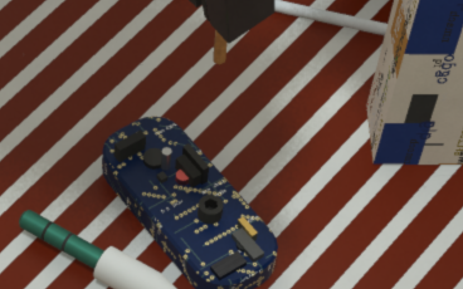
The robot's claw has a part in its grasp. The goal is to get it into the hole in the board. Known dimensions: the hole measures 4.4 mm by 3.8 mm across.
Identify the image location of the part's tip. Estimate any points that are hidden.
(219, 59)
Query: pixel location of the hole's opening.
(210, 204)
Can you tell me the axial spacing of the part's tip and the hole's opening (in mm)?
63.2 mm
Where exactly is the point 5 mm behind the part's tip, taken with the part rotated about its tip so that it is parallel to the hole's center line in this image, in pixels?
(220, 47)
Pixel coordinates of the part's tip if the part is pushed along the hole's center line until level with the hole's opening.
(202, 198)
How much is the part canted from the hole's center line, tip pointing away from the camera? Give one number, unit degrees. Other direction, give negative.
2
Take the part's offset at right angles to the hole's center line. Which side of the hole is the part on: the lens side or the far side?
the far side
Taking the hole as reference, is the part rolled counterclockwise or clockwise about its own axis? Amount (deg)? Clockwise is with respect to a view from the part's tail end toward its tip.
Can't tell exactly from this view: somewhere between 20° clockwise and 11° counterclockwise. I'd look again from closer, or from another side.
